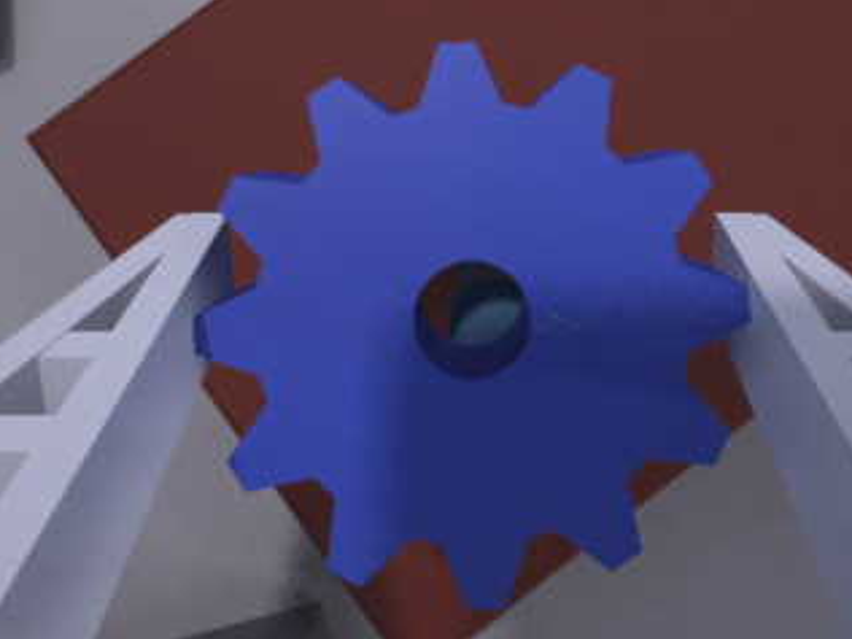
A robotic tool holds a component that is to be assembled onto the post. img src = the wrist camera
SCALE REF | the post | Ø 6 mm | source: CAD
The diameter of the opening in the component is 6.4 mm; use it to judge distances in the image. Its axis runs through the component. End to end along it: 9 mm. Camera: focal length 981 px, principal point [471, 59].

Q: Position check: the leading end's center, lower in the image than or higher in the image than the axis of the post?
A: higher
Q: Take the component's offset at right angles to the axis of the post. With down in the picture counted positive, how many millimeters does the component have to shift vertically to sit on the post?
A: 2 mm
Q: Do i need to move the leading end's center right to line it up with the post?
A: yes
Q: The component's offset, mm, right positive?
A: -2 mm
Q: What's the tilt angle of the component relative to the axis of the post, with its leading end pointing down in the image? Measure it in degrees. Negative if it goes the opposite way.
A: 0.0
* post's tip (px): [494, 325]
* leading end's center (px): [471, 293]
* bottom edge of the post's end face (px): [495, 372]
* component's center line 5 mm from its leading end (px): [471, 307]
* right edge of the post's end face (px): [541, 325]
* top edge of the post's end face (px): [494, 278]
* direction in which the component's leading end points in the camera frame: [0.00, 0.08, 1.00]
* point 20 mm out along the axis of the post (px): [505, 412]
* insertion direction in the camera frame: [0.00, 0.08, 1.00]
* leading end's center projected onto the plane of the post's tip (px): [471, 288]
